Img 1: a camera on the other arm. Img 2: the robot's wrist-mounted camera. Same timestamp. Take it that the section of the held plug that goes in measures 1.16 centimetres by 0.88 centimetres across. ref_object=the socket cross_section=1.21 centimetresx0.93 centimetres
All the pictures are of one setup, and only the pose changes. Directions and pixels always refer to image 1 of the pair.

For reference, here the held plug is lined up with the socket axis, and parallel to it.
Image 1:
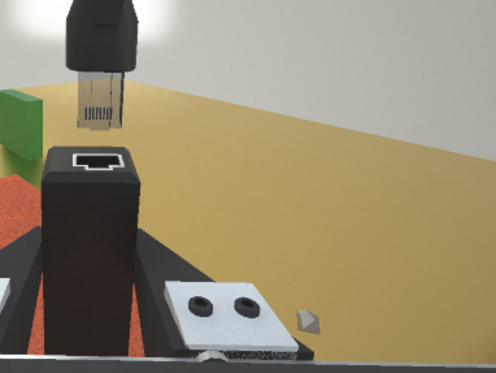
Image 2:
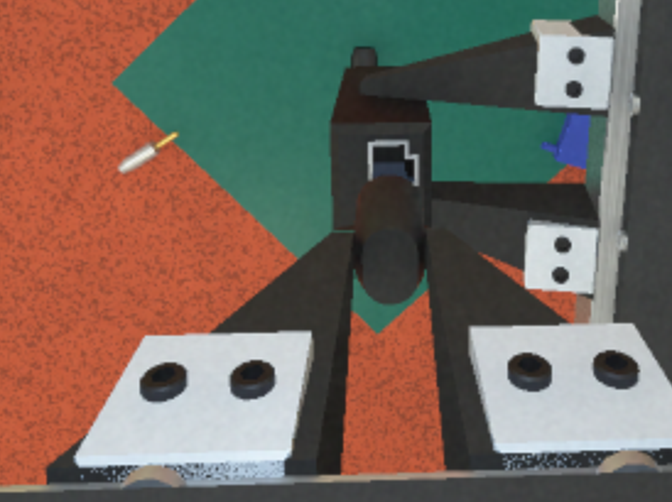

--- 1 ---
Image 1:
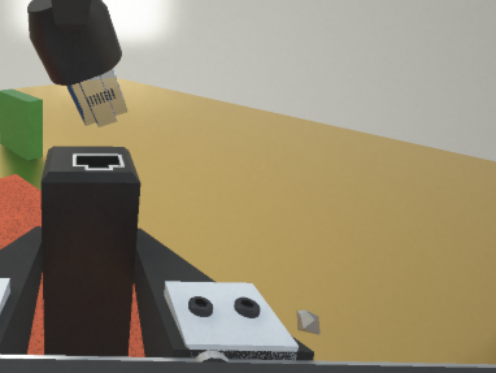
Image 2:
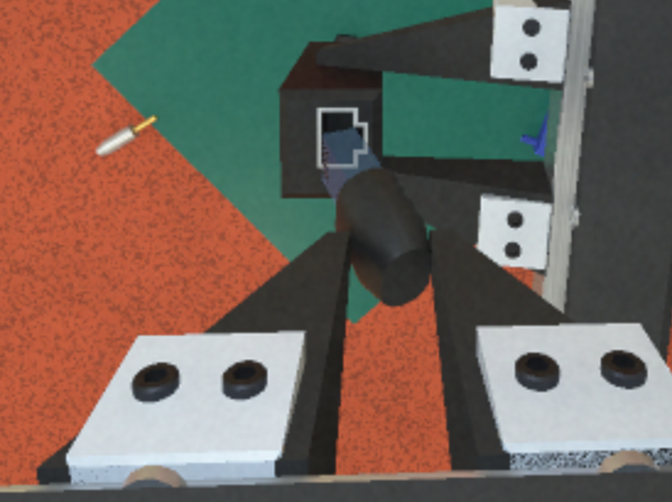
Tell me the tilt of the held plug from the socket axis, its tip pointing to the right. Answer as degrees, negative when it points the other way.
19
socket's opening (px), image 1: (97, 160)

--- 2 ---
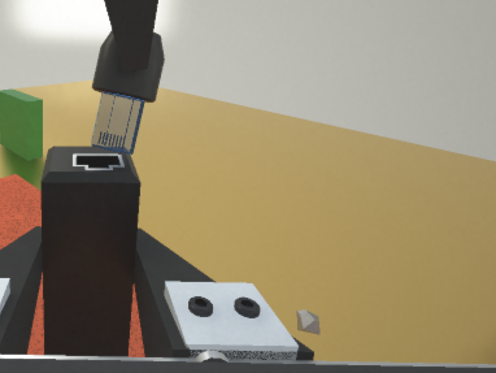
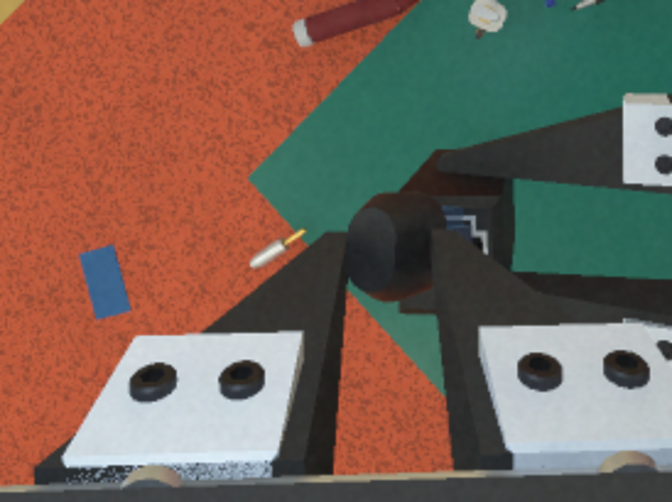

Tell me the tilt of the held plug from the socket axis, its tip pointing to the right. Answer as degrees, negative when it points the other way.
-10
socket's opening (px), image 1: (97, 160)
